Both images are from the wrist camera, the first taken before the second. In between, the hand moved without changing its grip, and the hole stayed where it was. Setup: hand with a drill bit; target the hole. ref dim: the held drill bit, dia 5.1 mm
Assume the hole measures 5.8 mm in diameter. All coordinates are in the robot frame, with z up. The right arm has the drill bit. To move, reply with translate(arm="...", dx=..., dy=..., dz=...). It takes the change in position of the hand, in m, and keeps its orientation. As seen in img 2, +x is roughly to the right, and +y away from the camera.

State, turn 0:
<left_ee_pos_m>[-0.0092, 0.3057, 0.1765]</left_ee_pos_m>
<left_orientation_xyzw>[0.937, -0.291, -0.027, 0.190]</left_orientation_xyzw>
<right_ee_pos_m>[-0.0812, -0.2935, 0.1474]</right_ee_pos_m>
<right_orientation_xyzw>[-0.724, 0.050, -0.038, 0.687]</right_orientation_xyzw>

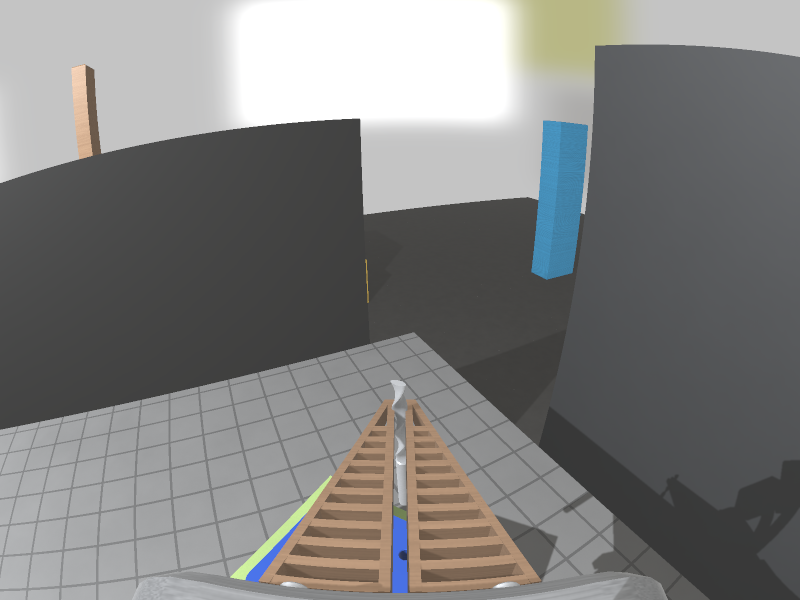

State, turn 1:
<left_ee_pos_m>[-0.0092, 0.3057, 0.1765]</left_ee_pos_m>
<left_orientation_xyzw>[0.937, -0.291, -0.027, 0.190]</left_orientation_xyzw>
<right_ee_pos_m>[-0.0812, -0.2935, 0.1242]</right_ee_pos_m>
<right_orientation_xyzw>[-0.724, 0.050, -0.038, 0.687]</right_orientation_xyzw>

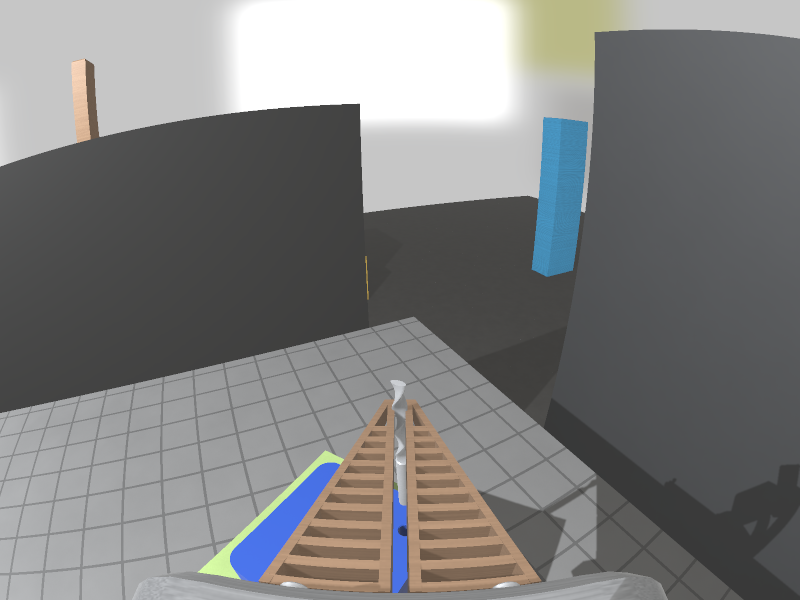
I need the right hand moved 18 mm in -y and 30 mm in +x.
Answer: translate(arm="right", dx=0.0300, dy=-0.0180, dz=0.0000)
